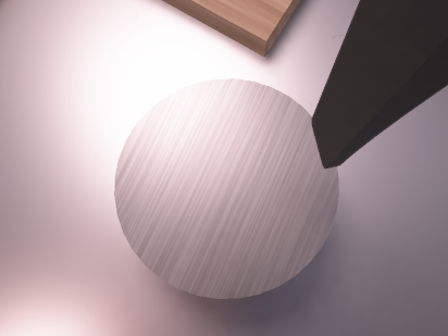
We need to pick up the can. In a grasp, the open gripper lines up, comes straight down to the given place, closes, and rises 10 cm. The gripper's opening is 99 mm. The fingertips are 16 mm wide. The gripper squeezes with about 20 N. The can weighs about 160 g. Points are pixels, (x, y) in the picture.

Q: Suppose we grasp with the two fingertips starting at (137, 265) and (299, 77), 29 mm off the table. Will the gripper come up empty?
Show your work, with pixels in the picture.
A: Way in: clear.
The fingers overlap it by 6 mm from their tips.
Width at the pads: 84 mm
Once gripped, the pads press on it head-on.
Weight: about 160 g
Center of mass: (228, 191), 6 mm horizontally from the middle of where it's gripped
The pads can hold that.
Answer: No.
